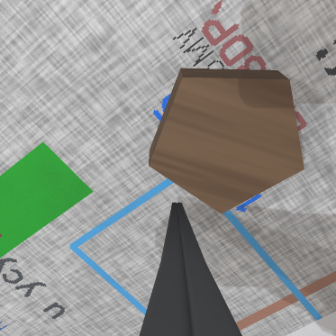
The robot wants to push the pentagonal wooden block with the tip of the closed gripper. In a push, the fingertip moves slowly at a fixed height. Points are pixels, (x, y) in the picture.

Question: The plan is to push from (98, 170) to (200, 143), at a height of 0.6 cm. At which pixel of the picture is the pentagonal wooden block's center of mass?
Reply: (225, 137)

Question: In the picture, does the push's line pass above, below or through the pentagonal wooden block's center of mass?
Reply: Through it

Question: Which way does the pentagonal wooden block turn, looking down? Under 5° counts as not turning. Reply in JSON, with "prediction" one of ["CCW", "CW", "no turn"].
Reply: {"prediction": "no turn"}
